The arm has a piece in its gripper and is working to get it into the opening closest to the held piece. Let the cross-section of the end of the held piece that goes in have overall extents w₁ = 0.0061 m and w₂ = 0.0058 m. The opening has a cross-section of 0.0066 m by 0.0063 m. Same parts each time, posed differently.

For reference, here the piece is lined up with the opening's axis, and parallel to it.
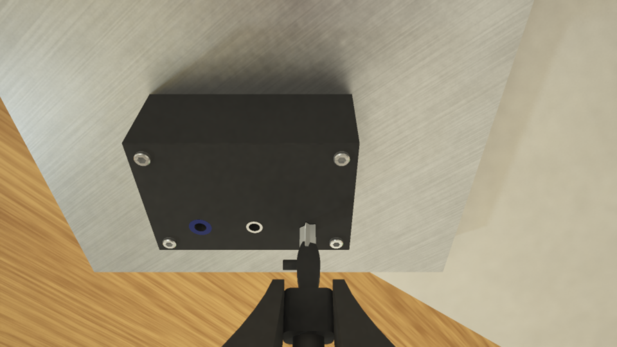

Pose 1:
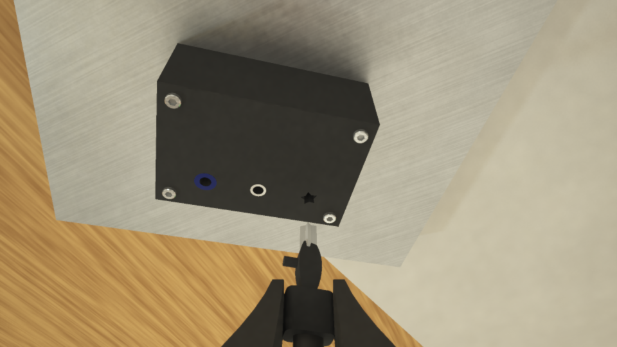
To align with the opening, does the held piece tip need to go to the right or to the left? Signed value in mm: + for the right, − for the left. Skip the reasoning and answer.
0.5

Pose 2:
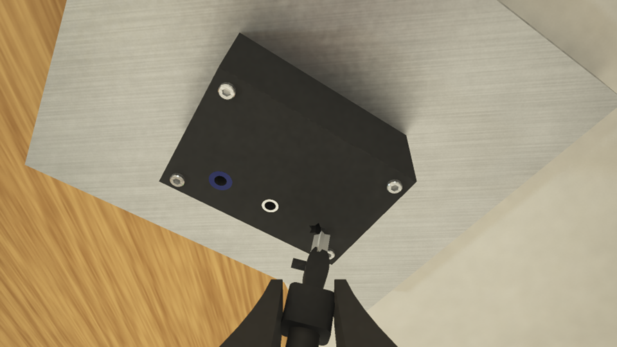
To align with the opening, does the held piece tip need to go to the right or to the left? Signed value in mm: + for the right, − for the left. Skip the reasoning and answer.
-2.5

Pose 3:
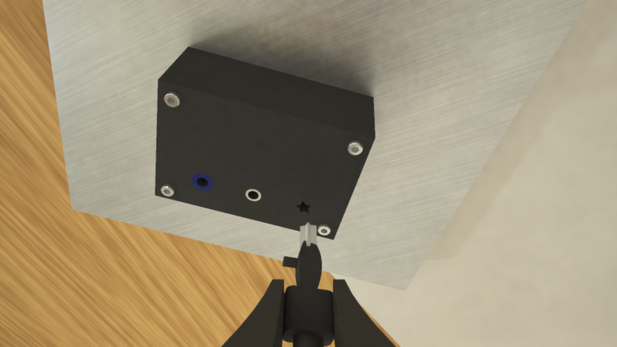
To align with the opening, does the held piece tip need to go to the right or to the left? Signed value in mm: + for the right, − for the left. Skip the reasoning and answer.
-3.1

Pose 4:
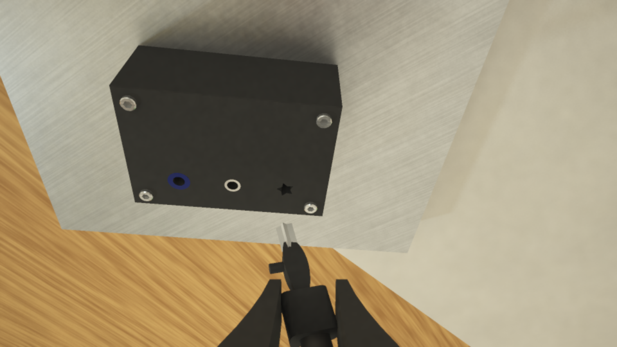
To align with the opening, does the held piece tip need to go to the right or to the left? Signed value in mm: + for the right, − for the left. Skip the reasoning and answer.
-0.5

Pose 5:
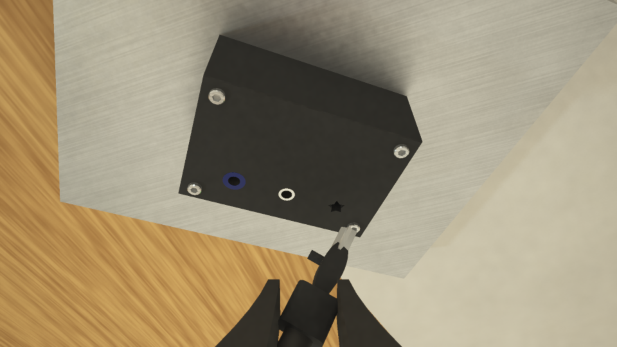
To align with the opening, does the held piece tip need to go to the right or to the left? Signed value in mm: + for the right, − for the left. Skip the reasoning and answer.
-4.1

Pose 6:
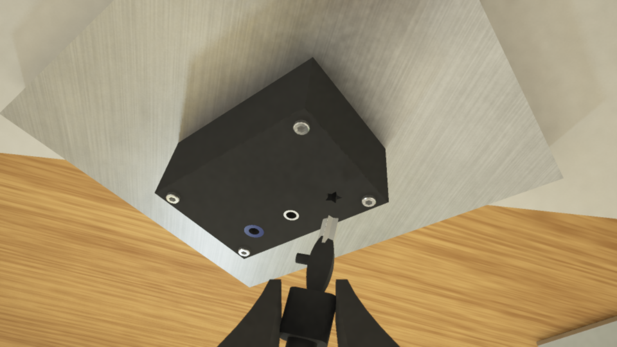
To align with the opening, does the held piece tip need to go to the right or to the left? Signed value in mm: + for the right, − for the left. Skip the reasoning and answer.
-0.1
